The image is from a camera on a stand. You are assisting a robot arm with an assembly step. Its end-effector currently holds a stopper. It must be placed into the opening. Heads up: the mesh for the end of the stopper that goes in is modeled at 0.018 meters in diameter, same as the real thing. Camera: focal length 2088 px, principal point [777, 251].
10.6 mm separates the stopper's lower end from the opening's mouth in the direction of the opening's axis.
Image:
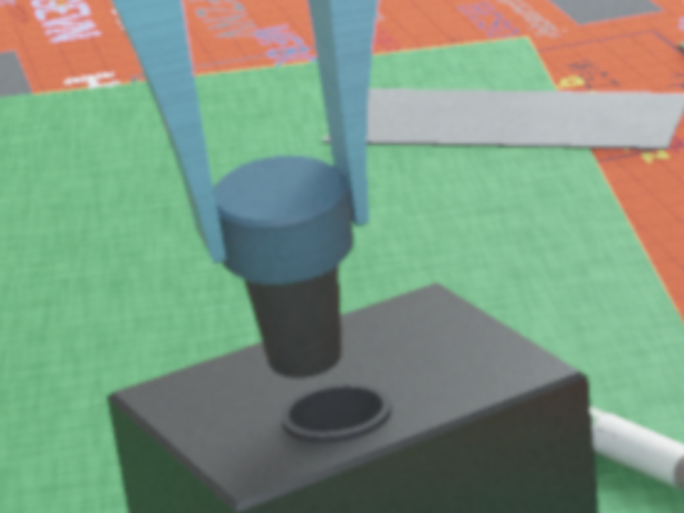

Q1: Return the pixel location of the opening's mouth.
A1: [336, 408]
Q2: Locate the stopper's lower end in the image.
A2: [305, 356]
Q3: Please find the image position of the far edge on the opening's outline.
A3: [332, 387]
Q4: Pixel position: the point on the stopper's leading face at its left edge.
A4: [268, 362]
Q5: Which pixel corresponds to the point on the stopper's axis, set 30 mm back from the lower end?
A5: [284, 228]
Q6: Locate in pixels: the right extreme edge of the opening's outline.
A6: [383, 402]
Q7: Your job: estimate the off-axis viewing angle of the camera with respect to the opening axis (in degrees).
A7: 62°
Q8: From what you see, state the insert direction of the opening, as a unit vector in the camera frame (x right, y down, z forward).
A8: [0.03, 0.91, 0.42]
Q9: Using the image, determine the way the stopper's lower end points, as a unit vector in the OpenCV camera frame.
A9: [0.01, 0.84, 0.55]
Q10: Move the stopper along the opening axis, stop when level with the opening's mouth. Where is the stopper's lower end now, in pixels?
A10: [311, 403]
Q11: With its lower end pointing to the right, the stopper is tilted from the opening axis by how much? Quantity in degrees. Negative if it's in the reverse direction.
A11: 1
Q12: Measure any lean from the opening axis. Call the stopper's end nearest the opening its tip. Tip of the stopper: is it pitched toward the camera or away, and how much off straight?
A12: Away, 8°
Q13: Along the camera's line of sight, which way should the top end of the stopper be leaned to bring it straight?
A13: Away from the camera
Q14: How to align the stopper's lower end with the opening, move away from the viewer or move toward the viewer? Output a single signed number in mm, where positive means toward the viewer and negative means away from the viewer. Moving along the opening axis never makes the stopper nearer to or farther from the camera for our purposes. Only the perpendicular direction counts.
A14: 3.7
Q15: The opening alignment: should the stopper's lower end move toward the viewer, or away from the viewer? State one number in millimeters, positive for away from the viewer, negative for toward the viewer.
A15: -3.7
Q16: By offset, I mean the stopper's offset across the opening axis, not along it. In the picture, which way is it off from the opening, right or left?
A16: left
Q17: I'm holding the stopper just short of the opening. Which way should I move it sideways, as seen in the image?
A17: Right.
